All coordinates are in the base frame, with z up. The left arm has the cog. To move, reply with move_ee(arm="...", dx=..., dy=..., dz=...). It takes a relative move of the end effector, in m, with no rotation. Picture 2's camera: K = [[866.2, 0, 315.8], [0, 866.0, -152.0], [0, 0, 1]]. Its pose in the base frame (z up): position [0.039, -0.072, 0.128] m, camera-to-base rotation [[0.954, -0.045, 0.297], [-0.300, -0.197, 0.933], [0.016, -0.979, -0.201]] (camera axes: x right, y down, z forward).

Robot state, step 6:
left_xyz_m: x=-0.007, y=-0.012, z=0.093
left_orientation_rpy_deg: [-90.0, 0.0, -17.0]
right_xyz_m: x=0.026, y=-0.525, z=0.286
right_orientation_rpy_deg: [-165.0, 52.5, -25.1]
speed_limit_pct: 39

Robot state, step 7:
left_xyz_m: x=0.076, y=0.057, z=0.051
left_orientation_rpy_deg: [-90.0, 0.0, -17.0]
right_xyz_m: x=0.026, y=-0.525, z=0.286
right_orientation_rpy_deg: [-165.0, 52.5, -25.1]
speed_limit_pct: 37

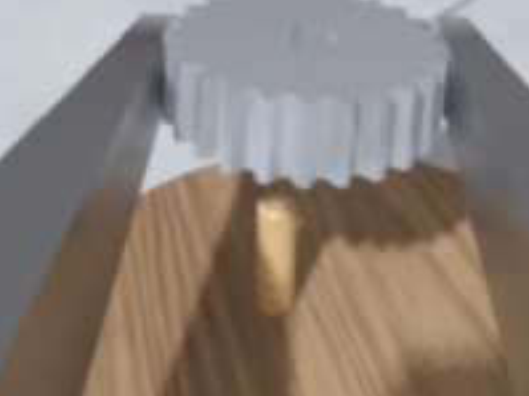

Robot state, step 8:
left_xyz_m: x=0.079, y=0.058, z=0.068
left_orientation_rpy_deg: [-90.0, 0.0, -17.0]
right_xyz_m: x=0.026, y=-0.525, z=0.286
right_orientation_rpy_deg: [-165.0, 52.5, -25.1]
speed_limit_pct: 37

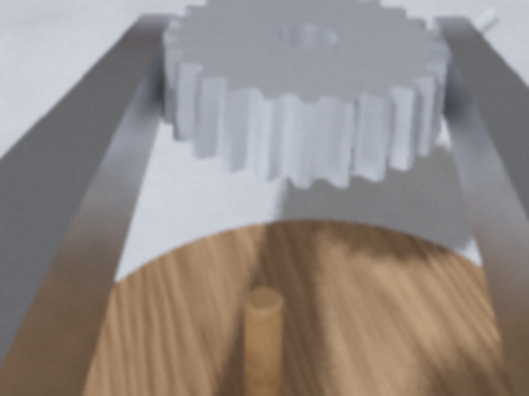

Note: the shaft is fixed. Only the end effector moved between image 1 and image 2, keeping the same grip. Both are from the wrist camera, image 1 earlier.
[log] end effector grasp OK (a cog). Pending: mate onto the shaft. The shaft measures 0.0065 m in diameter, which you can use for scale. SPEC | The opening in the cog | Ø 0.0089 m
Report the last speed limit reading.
37%

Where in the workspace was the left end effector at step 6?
x=-0.007, y=-0.012, z=0.093

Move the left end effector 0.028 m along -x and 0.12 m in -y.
move_ee(arm="left", dx=-0.028, dy=-0.120, dz=0.000)
